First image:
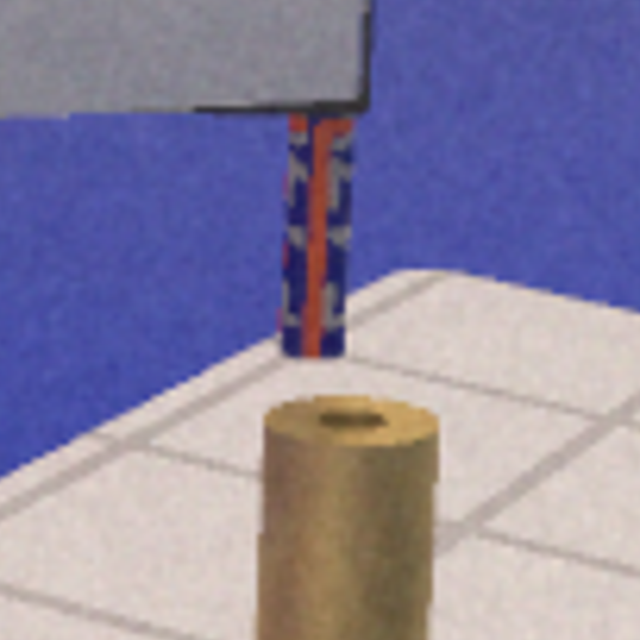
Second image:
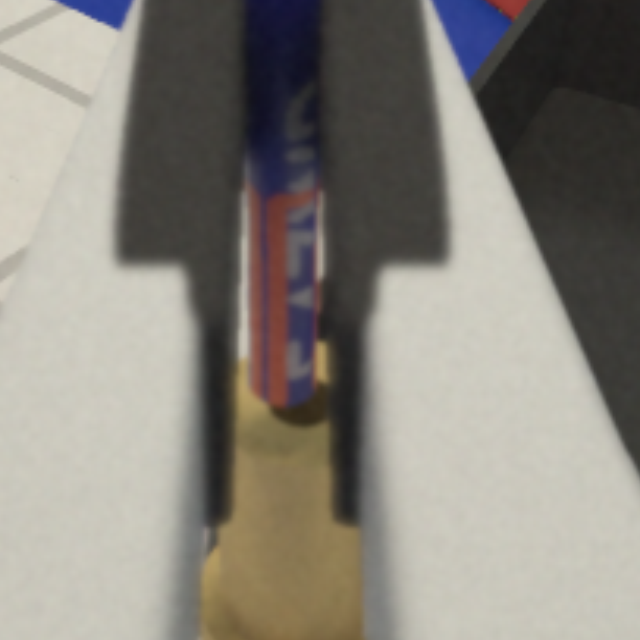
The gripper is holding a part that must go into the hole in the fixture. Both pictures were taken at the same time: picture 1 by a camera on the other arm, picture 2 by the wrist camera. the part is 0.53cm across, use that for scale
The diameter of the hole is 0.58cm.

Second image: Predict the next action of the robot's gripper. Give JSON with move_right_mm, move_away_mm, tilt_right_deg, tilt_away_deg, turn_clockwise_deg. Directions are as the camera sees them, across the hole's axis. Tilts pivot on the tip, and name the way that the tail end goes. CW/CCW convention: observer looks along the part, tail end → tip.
{"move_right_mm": 1.7, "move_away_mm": 3.3, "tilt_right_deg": 0, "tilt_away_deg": 0, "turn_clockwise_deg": 0}
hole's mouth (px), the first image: (352, 420)
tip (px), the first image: (311, 352)
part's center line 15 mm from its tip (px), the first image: (320, 171)
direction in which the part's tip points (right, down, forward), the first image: [-0.07, 0.98, 0.18]
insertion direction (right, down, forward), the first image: [-0.06, 0.98, 0.18]
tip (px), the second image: (282, 381)
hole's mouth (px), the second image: (303, 401)
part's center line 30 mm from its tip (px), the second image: (282, 48)
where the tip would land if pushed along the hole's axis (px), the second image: (282, 431)
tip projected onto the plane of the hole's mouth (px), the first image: (308, 414)

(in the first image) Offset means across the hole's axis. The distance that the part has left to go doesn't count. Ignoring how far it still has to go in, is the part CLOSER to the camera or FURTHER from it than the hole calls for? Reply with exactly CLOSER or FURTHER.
FURTHER

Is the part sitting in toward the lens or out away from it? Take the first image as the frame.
out

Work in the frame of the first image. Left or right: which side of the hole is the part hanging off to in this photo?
left

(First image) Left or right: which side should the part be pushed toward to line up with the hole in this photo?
right
